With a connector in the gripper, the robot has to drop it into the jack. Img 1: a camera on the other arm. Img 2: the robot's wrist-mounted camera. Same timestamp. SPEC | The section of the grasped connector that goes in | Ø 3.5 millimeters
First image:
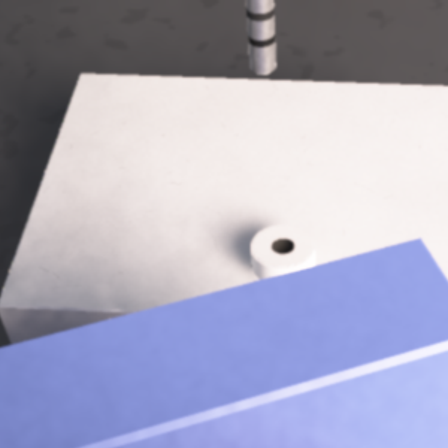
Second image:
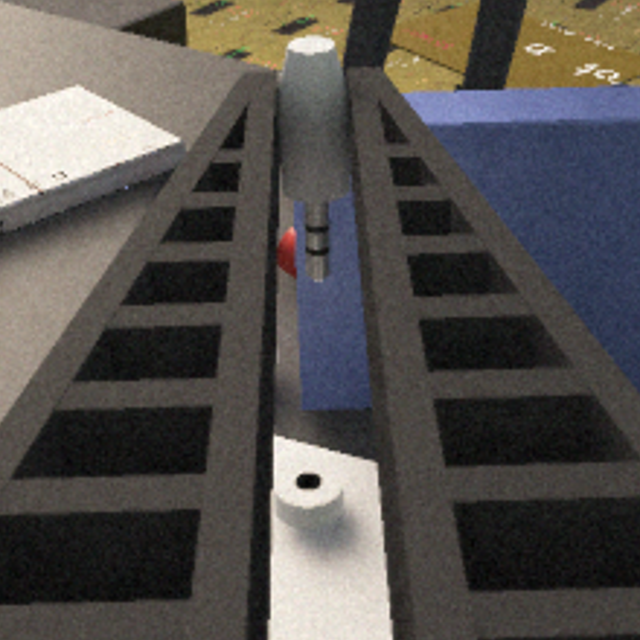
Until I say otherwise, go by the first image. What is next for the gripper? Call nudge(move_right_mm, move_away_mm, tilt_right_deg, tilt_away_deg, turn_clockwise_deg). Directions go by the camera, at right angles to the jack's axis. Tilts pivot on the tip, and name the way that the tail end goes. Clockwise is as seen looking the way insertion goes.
nudge(1.8, 2.6, 0, 0, 0)
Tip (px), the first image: [263, 69]
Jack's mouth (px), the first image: [283, 246]
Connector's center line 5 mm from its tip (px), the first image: [261, 34]
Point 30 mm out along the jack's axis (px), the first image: [276, 82]
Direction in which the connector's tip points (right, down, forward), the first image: [0.00, 0.58, 0.82]
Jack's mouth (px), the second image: [308, 481]
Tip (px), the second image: [318, 275]
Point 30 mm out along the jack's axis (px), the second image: [301, 306]
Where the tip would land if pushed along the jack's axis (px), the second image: [325, 472]
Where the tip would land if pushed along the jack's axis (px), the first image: [272, 257]
